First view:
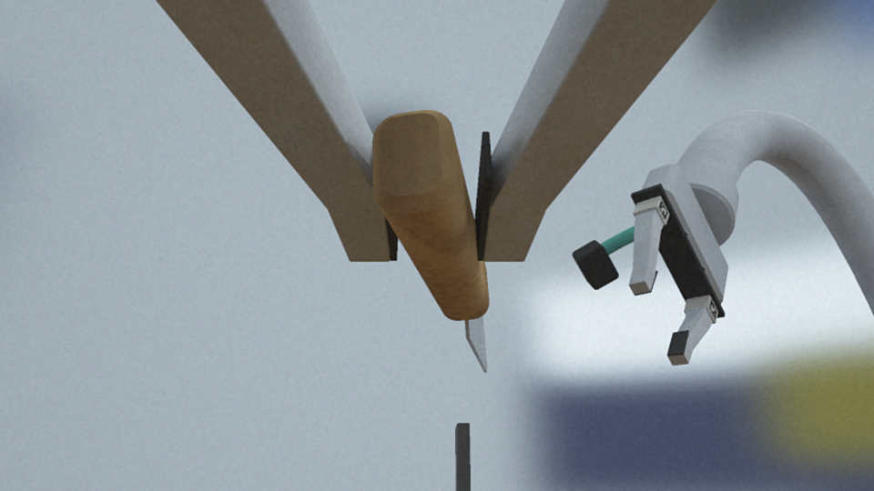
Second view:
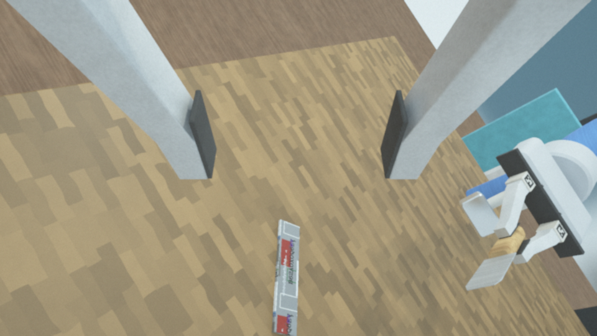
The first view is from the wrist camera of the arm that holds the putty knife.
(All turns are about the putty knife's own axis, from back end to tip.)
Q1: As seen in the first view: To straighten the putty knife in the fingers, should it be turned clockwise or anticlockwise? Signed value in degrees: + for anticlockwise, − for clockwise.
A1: -3
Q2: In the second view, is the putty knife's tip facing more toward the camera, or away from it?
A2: toward
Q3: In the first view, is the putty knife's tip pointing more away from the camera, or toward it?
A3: away
